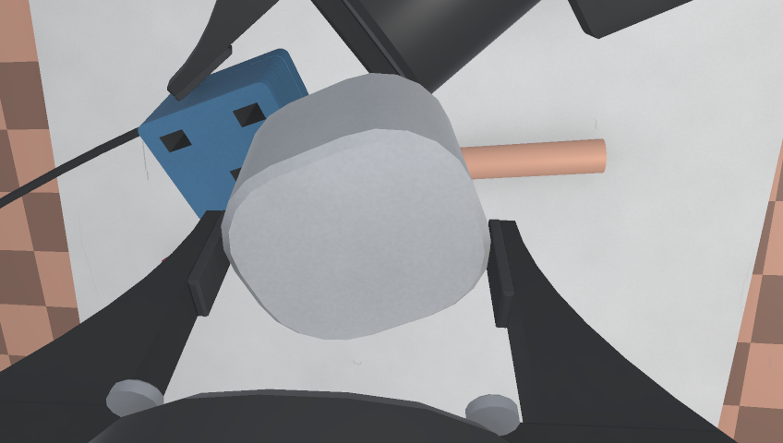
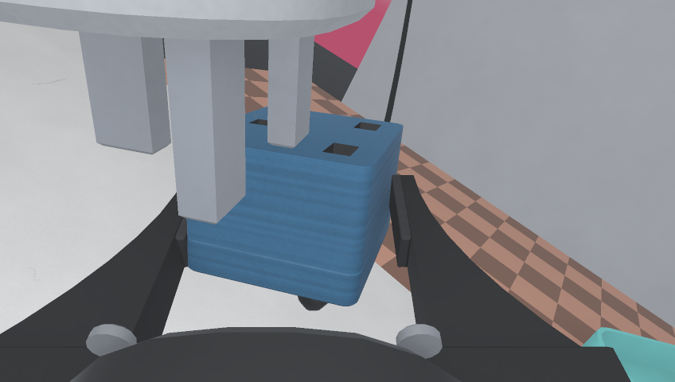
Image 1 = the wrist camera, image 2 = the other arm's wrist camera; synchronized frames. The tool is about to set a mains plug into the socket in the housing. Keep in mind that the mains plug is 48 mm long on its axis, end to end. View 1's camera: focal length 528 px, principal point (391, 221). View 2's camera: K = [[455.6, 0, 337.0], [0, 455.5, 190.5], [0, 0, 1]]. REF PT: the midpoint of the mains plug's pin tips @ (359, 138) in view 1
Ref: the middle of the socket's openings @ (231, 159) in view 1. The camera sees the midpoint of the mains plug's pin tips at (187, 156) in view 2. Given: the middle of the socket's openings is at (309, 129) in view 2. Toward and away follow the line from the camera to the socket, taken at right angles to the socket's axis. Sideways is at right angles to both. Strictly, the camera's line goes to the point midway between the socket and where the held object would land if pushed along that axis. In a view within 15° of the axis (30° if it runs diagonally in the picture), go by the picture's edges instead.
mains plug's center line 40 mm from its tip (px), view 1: (359, 227)
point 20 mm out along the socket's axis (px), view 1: (206, 201)
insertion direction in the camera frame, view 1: [0.04, -0.59, 0.80]
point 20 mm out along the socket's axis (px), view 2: (317, 20)
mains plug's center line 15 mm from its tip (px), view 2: (178, 31)
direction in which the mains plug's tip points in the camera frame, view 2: [-0.08, 0.89, 0.44]
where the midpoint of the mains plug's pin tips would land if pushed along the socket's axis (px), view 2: (187, 174)
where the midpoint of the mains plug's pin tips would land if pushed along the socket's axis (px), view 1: (359, 133)
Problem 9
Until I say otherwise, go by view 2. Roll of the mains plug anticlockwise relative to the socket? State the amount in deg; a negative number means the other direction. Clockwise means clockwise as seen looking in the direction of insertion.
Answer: 1
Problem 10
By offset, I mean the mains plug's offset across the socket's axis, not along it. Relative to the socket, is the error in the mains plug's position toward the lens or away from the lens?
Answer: Toward the lens
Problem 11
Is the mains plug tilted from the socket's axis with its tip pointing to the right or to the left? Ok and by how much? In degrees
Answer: right, 1°
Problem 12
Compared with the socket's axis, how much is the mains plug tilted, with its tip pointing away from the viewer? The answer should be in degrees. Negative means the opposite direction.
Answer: 6
